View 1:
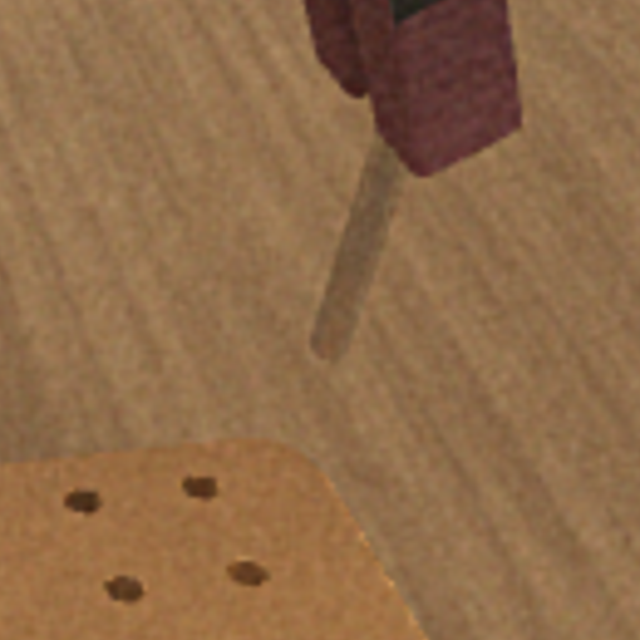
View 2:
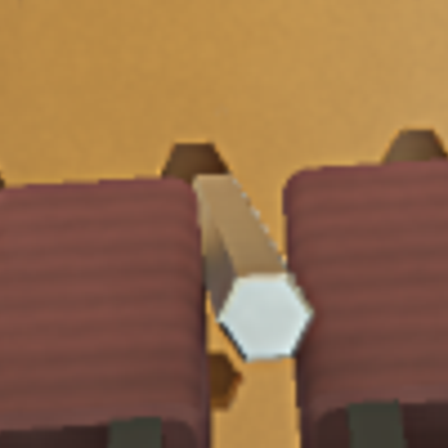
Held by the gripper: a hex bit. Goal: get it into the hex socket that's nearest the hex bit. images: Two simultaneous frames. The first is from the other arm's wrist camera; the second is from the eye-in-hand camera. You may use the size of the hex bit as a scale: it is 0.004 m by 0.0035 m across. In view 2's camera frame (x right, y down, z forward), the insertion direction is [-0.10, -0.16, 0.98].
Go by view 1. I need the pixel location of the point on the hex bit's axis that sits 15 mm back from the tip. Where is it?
(370, 215)
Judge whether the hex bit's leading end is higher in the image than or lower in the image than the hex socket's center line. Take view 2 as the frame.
higher
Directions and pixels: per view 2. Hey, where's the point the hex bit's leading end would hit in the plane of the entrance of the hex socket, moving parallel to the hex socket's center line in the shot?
(210, 151)
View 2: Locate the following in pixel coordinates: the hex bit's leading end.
(216, 203)
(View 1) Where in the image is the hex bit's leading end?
(327, 350)
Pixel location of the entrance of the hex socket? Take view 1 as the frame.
(248, 572)
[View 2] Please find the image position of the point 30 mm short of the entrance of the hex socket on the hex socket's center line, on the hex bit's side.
(197, 230)
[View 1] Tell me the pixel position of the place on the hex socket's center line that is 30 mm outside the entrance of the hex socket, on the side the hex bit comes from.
(310, 342)
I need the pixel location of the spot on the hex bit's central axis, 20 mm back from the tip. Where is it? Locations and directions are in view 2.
(233, 243)
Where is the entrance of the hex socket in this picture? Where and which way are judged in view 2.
(195, 173)
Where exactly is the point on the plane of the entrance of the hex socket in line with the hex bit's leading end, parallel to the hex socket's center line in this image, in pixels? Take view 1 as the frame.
(263, 577)
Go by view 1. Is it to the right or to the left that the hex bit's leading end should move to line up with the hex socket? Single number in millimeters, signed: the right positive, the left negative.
-1.8
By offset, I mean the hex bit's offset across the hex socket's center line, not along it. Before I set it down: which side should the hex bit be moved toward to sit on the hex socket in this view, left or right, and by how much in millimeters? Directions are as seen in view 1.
Left, 1.8 millimeters
